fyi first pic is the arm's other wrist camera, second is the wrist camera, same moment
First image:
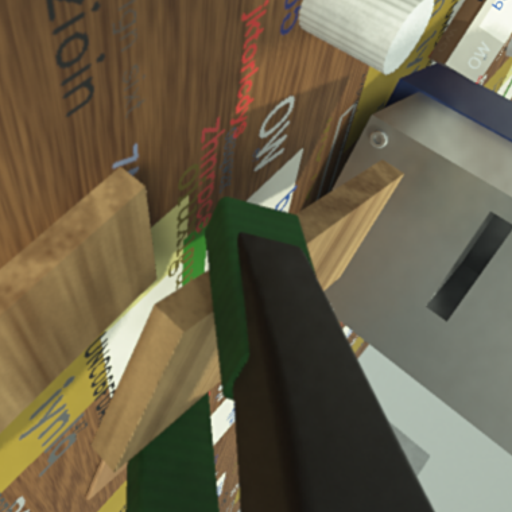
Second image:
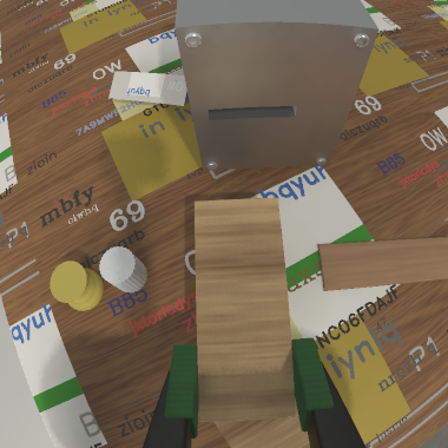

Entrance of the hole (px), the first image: [467, 268]
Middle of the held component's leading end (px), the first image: [360, 220]
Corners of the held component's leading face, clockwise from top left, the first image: [382, 159], [404, 173], [340, 276], [321, 262]
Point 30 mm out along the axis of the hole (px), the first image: [434, 310]
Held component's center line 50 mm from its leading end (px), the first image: [268, 290]
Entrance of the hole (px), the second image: [252, 112]
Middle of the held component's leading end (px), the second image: [236, 202]
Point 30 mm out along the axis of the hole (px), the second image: [259, 169]
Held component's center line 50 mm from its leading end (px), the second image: [242, 310]
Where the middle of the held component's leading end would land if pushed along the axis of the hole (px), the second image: [232, 149]
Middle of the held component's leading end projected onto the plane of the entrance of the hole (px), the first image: [399, 190]

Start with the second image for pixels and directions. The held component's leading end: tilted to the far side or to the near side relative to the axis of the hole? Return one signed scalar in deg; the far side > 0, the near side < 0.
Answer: 0

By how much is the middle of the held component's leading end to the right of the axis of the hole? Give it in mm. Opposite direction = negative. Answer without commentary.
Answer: -11.1

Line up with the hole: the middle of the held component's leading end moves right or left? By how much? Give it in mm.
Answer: Right, 11.1 mm

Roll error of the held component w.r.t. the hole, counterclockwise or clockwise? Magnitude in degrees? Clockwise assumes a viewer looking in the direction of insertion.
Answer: Clockwise, 1°

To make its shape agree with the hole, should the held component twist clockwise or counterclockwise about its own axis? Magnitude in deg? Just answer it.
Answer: Counterclockwise, 1°

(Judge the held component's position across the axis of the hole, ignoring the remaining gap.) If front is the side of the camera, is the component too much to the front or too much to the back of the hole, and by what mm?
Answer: Too much to the back, 26.8 mm.

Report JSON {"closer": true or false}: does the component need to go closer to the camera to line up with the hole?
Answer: {"closer": true}

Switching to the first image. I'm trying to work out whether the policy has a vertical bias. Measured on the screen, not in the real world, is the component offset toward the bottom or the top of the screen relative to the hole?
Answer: Top

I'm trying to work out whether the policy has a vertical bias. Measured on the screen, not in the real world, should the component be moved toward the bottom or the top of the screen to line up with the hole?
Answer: Bottom

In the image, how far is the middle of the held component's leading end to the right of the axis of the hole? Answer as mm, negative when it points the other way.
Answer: -21.8

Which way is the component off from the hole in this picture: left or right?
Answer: left
